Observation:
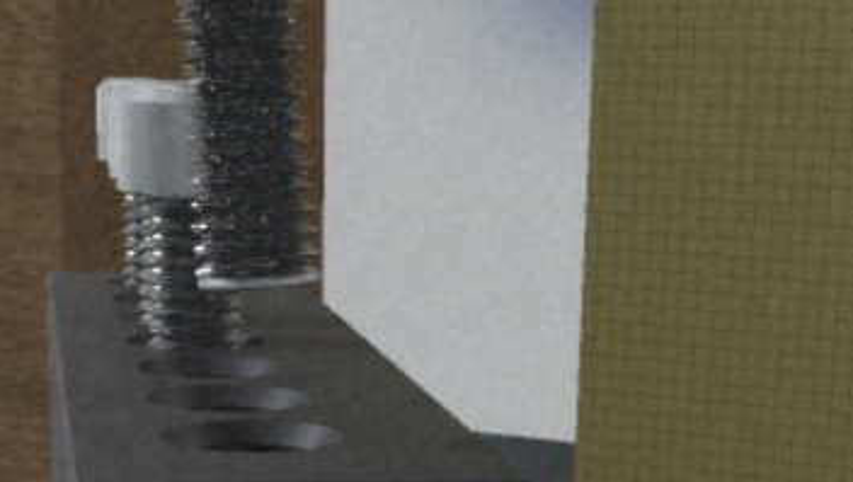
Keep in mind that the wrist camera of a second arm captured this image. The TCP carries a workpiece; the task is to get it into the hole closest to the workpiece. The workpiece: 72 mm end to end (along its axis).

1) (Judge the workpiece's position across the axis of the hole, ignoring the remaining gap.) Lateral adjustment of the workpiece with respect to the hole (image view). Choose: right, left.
Left
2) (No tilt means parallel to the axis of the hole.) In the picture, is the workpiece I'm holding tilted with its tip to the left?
No
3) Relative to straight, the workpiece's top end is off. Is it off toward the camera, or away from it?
away
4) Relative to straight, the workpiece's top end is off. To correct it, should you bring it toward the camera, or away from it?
toward
